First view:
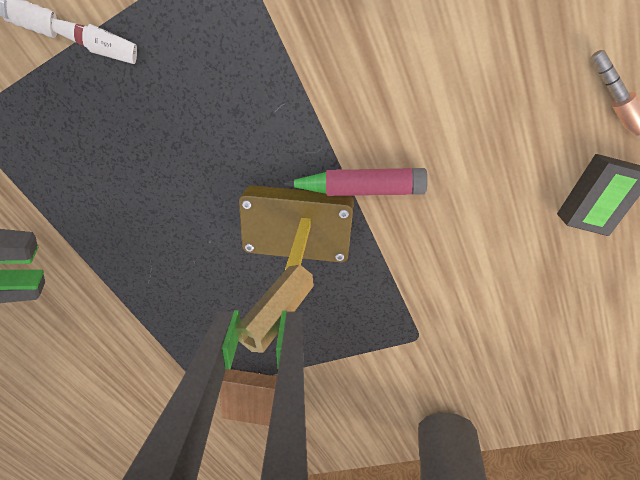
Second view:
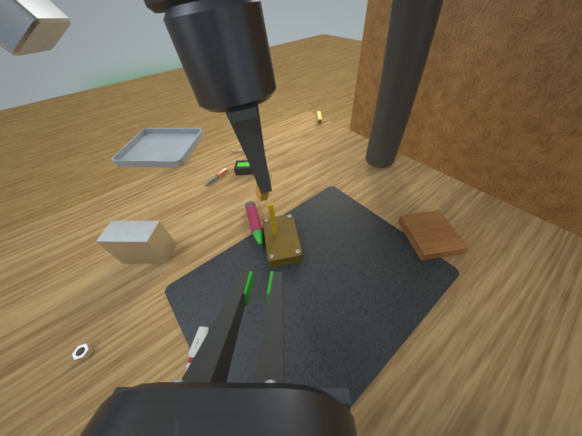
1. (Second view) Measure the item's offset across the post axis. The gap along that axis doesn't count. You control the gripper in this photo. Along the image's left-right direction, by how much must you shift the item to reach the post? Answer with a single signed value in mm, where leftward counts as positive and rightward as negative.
-6 mm

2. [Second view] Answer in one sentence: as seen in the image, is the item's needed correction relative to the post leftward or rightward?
Its needed correction is rightward.

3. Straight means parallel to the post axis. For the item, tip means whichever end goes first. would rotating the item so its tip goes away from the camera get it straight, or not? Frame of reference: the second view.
no

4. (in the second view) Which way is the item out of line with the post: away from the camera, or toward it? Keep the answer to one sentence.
It is out of line away from the camera.

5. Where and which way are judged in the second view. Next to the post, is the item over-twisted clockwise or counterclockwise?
counterclockwise

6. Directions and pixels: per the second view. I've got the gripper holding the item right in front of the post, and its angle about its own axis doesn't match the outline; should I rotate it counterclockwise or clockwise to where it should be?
Rotate it 3.9° clockwise.

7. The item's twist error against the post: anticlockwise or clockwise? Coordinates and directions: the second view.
The twist error is anticlockwise.

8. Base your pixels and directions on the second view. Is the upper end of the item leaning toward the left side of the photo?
No

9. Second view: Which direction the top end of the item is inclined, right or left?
It is inclined to the right.
